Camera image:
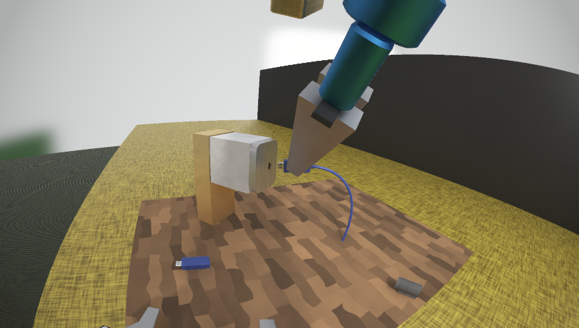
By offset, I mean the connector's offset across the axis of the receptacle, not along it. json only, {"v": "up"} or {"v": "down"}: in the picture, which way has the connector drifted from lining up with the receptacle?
{"v": "up"}
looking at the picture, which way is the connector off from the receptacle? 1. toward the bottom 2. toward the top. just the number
2
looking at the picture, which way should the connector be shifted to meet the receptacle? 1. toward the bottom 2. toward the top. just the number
1
